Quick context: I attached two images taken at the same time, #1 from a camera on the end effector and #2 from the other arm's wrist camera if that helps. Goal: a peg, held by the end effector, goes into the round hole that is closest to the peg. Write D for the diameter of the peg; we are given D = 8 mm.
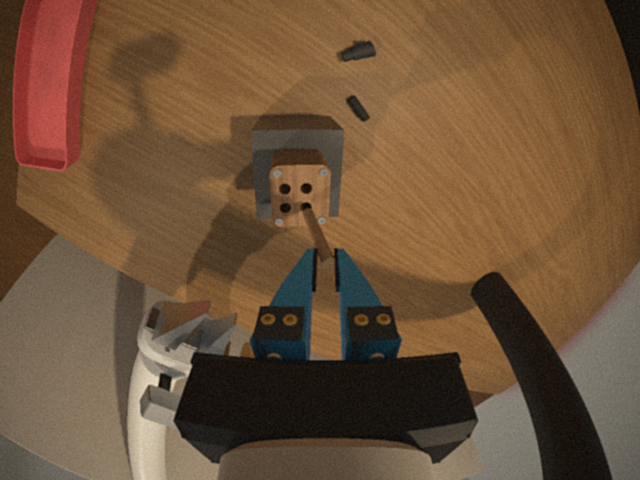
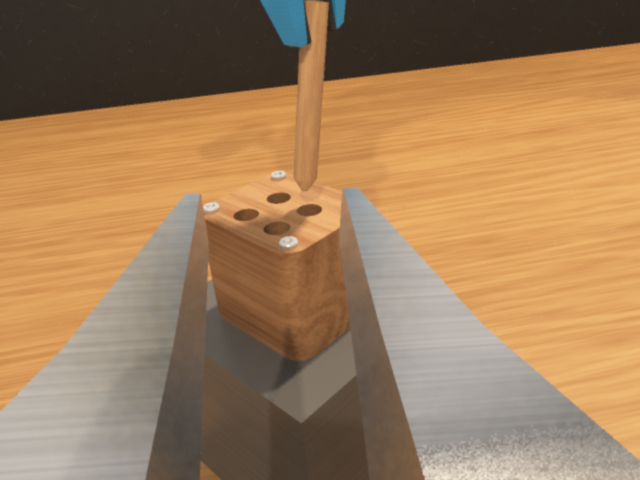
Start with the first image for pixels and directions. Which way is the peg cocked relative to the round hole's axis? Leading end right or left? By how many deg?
7.3 degrees left

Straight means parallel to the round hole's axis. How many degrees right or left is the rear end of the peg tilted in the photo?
7.3° right.

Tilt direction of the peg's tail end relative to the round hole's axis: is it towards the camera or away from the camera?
Away

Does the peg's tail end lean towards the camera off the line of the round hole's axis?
No

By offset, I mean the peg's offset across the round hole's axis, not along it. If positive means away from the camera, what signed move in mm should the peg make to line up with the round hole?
+1.5 mm
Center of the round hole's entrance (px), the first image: [306, 207]
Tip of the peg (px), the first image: [306, 209]
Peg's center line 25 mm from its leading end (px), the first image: [314, 228]
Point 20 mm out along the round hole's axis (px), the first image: [308, 220]
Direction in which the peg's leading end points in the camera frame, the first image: [-0.26, -0.59, 0.76]
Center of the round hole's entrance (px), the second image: [309, 210]
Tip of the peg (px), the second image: [304, 190]
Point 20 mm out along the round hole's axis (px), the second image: [304, 156]
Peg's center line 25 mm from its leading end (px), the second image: [308, 118]
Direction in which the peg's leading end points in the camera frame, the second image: [-0.07, 0.88, 0.46]
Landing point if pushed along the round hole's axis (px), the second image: [306, 208]
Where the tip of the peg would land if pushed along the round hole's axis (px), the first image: [305, 205]
